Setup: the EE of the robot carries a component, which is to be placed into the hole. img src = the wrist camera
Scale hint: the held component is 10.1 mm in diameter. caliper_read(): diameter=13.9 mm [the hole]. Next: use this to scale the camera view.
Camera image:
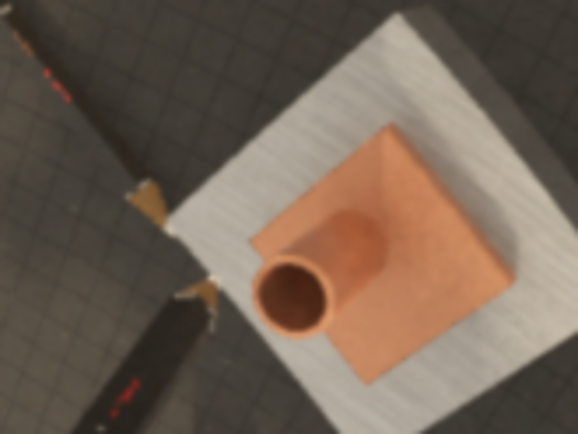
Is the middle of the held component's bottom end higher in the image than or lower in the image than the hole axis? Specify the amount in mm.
Higher, 1.0 mm
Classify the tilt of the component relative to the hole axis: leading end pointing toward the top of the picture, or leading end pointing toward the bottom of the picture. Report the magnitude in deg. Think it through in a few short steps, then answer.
Leading end at x=216, y=277
50 mm back along its center line: x=118, y=418
If it were straight, that would be at x=94, y=366
The difference has a component of 47.9 px toward the bottom of the picture
At about 5.66 px/mm, that's 47.9 / 5.66 = 8.5 mm
Its rear end leans asin(8.5 / 50) = 10° that way, so its leading end points toward the top of the picture
Final answer: Up, 10°
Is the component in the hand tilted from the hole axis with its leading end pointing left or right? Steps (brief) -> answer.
Leading end at x=216, y=277
50 mm back along its center line: x=118, y=418
If it were straight, that would be at x=94, y=366
The difference has a component of 25.8 px right
At about 5.86 px/mm, that's 25.8 / 5.86 = 4.4 mm
Its rear end leans asin(4.4 / 50) = 5° that way, so its leading end points left
Final answer: Left
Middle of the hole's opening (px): x=292, y=298
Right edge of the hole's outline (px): x=326, y=307
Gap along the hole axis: 2.1 mm
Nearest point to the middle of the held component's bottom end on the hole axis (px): x=288, y=301
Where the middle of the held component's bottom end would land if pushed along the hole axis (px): x=220, y=274
